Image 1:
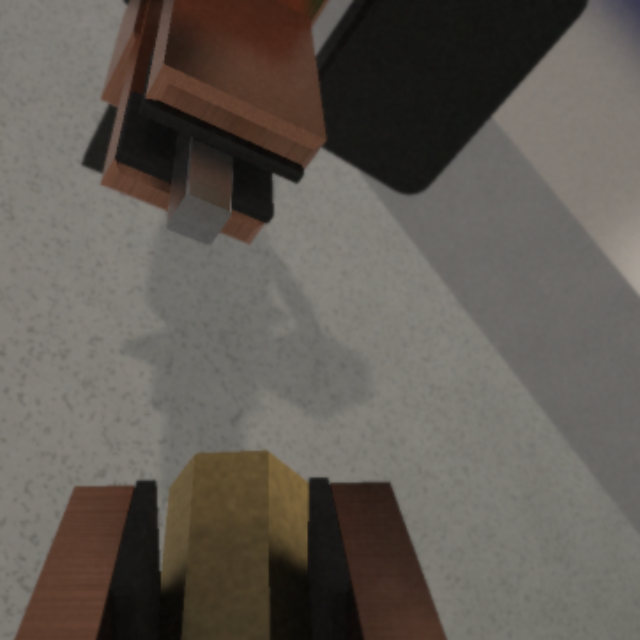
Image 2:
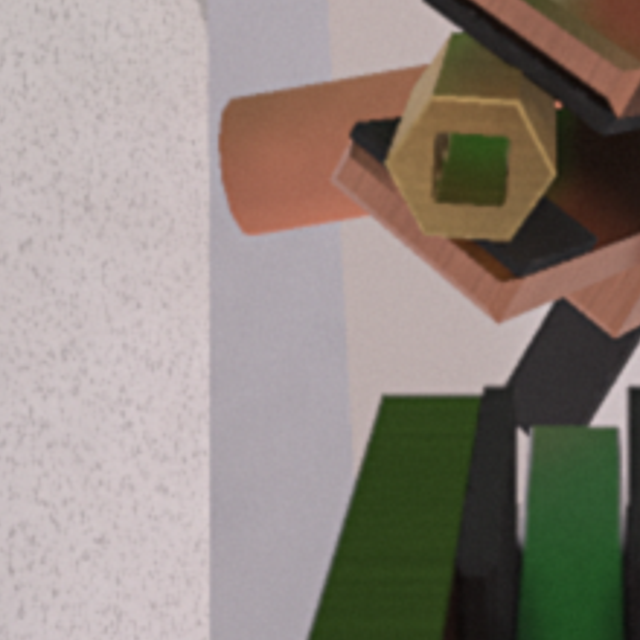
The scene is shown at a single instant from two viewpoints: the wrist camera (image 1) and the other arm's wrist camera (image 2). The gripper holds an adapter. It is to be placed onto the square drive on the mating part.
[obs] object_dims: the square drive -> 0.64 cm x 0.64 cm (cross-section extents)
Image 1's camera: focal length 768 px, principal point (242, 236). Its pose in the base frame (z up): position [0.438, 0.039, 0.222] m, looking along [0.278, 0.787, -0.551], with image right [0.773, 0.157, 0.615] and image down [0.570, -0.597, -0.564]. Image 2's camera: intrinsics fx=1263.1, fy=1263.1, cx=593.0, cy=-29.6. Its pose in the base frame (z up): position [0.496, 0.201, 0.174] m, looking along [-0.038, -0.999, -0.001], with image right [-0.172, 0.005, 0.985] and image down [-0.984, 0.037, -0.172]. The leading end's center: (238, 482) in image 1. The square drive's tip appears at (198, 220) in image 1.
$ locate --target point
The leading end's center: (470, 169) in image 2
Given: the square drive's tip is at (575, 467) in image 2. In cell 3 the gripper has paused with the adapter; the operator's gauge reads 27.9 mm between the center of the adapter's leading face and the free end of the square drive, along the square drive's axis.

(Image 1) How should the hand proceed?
Twist the adapter 4° clockwise, as seen from its back end. Move the adapter 5.9 mm left and 13.5 mm closer to the camera. Then push it straight on.
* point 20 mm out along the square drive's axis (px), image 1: (189, 343)
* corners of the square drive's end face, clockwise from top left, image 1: (186, 193), (233, 212), (209, 246), (164, 228)
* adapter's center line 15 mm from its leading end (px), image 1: (234, 627)
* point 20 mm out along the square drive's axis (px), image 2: (578, 327)
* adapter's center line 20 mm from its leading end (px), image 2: (483, 101)
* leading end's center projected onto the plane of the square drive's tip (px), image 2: (431, 319)
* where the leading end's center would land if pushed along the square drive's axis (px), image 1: (240, 297)
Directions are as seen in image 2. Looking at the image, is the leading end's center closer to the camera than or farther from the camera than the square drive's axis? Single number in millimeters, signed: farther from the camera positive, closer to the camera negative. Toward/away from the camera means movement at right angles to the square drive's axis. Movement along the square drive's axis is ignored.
-9.7
